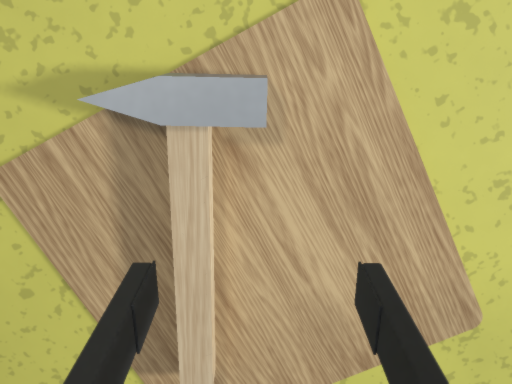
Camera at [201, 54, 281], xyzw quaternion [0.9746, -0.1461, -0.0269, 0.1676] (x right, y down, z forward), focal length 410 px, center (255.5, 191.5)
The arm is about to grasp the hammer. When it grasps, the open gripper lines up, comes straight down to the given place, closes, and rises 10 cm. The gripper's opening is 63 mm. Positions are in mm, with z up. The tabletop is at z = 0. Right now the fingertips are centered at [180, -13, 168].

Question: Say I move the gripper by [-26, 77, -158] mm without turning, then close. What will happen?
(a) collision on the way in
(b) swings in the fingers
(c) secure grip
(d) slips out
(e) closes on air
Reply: e

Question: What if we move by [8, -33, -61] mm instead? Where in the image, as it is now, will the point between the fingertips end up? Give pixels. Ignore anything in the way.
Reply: [293, 266]
